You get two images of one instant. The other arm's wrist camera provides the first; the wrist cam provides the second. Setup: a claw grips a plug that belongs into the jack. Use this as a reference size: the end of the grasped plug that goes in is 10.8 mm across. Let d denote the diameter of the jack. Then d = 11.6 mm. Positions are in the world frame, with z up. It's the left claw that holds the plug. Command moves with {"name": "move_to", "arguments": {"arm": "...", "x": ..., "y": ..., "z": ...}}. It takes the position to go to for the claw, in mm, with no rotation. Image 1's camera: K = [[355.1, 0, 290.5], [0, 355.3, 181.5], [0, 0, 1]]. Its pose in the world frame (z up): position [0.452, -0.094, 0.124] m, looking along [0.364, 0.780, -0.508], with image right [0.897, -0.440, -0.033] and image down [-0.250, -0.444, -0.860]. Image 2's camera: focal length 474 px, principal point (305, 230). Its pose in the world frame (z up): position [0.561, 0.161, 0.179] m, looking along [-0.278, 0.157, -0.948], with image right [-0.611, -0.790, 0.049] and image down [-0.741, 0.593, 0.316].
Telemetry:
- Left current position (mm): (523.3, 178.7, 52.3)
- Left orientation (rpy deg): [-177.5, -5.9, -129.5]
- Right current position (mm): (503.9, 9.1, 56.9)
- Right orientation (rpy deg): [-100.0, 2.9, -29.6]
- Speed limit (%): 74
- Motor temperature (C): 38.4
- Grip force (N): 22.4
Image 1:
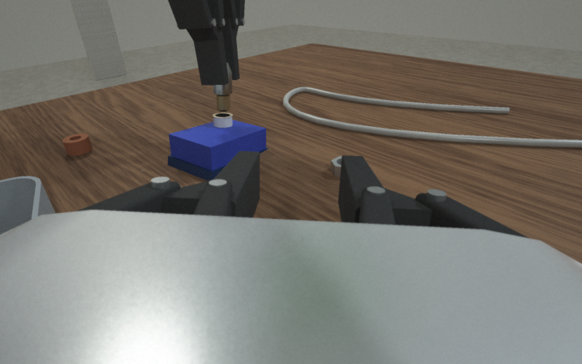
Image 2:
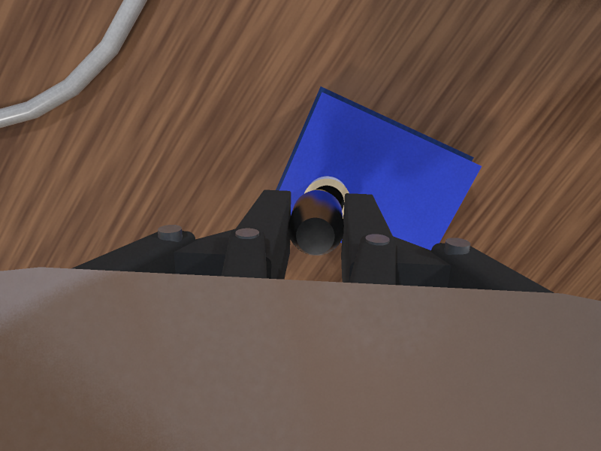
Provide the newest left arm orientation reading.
[-177.5, -5.9, -129.5]

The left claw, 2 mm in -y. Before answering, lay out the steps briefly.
Now at (523.3, 178.7, 52.3)
Move by (0.0, -2.0, 0.0)
x: 523.3 + 0.0 = 523.3
y: 178.7 - 2.0 = 176.7
z: 52.3 + 0.0 = 52.3
Answer: {"name": "move_to", "arguments": {"arm": "left", "x": 523.3, "y": 176.7, "z": 52.3}}
